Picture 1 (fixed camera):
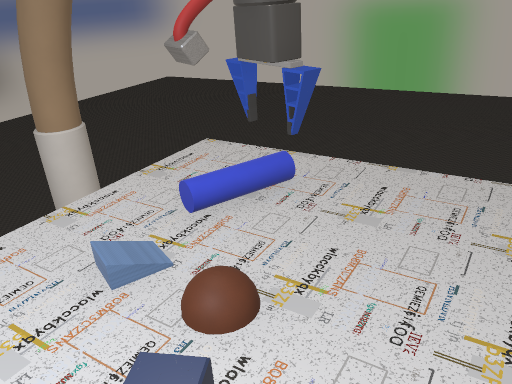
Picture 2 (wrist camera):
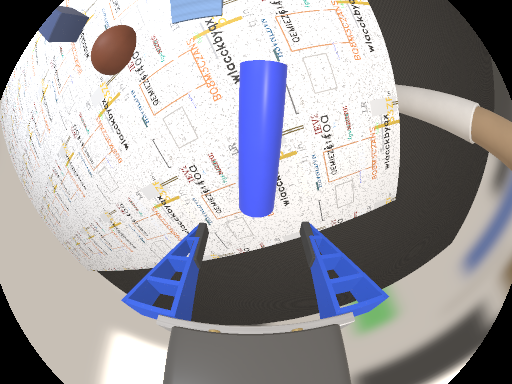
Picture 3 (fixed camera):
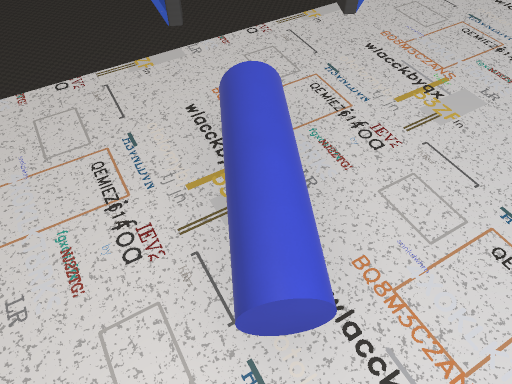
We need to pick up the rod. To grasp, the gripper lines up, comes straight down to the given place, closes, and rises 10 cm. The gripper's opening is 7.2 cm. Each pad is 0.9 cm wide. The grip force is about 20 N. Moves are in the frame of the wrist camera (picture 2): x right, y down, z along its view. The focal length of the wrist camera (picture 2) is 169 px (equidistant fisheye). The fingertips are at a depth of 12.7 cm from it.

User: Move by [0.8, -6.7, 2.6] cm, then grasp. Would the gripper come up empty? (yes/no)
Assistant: no
